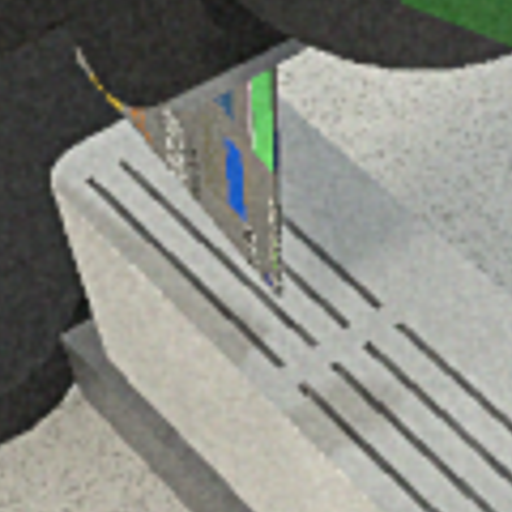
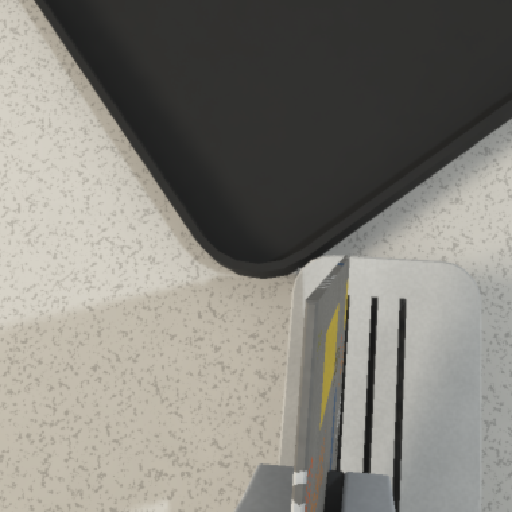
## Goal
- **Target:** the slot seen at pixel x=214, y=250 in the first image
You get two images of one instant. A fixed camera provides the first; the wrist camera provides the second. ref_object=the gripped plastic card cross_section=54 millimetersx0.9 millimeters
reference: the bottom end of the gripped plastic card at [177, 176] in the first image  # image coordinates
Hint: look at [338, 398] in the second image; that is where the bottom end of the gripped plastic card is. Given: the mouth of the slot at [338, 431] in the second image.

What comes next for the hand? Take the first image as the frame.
Swing the gripped plastic card's rear end 5° left and 12° farther from the camera, pivoting on its leading end. Shift the gripped plastic card 2.6 mm right and 5.8 mm closer to the camera. Then guide it straight in.
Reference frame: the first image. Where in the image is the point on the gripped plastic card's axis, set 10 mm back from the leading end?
[173, 134]
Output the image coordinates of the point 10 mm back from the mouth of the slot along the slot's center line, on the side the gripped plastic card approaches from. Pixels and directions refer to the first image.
[202, 202]
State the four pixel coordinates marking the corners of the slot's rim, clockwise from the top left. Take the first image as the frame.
[119, 165], [126, 161], [316, 341], [308, 345]
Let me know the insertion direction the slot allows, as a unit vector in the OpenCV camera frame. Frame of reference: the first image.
[0.04, 0.60, 0.80]
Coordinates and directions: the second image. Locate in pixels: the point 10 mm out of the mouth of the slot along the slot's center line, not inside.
[336, 433]
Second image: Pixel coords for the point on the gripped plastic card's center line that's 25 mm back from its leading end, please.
[331, 438]
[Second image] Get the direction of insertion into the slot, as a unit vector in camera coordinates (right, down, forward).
[0.05, 0.30, 0.95]
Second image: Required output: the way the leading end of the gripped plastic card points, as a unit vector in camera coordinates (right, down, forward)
[0.06, 0.08, 1.00]
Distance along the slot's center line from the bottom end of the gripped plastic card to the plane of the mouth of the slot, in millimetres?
11.0 mm
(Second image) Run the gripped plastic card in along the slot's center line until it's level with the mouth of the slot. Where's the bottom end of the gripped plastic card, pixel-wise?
[340, 398]
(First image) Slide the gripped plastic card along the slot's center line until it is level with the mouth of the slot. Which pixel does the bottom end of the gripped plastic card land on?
[191, 228]
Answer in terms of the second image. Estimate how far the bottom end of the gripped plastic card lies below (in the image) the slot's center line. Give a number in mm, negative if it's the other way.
-6.3
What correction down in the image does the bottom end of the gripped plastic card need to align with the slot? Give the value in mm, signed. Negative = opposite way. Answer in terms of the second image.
+6.3
